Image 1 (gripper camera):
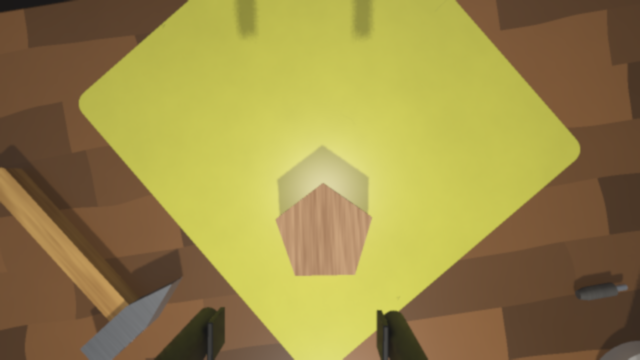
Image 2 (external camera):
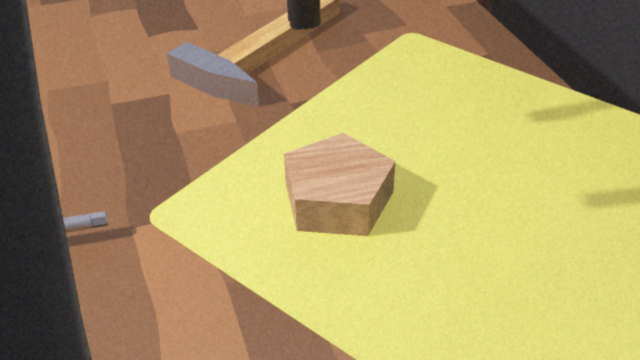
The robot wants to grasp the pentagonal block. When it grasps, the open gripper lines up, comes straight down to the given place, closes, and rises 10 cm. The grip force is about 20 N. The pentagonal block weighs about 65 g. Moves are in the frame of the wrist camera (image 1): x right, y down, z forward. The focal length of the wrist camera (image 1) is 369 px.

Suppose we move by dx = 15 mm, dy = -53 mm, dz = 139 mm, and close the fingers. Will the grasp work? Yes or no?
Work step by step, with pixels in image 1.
Open fingertips: (286, 194) and (368, 195)
Their height above the table: 15 mm
Way in: clear.
The fingers overlap it by 14 mm from their tips.
They meet a corner or a slope.
That's too steep for friction to hold.
Answer: No
